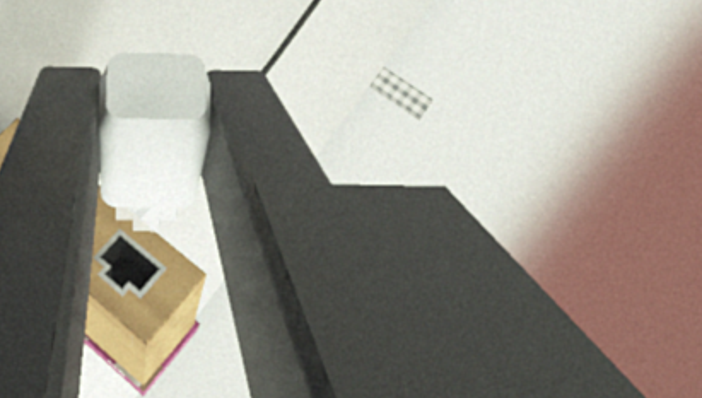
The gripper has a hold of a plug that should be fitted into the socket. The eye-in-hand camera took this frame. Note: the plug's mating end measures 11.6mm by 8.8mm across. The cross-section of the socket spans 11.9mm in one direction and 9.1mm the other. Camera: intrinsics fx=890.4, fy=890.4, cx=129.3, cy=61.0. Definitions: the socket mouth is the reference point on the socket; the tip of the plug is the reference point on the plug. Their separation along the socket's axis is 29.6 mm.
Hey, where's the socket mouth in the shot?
(129, 262)
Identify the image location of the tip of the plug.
(146, 204)
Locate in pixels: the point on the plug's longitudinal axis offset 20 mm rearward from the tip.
(149, 163)
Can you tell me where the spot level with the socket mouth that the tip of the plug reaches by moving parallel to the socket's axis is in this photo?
(143, 253)
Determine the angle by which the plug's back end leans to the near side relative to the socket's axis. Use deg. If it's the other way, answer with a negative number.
1
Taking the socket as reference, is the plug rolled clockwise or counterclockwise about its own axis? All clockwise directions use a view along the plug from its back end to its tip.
counterclockwise
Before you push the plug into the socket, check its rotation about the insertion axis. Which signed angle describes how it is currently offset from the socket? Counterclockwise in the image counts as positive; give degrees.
+40°
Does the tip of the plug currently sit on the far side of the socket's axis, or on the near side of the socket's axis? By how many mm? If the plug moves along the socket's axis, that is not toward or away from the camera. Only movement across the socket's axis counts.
2 mm to the far side
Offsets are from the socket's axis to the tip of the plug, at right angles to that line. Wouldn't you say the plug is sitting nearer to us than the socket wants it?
No
